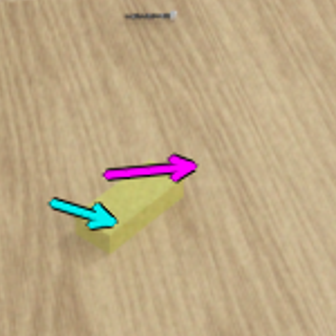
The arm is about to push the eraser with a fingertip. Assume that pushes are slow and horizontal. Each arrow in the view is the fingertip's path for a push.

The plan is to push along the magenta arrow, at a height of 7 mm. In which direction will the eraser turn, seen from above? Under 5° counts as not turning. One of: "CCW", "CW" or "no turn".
CW
